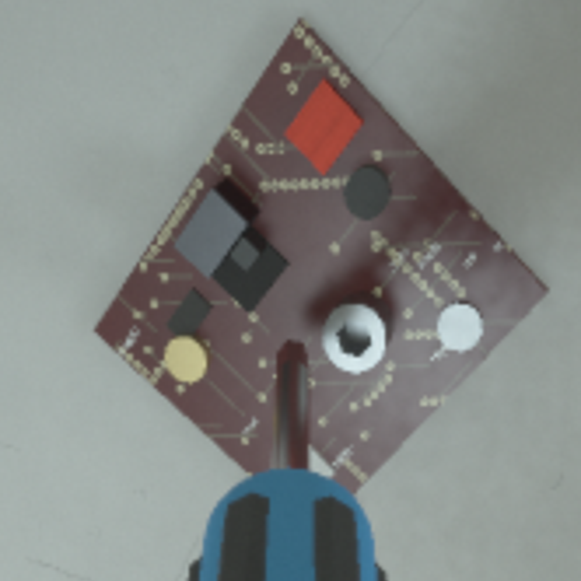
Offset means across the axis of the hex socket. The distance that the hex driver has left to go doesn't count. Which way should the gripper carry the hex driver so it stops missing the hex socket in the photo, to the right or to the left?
It should carry it to the right.

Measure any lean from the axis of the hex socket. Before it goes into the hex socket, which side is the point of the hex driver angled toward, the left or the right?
It's angled toward the left.

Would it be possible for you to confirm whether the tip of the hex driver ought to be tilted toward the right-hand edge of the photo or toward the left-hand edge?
It ought to be tilted toward the right-hand edge.

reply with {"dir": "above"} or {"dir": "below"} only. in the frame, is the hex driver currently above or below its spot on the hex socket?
{"dir": "below"}
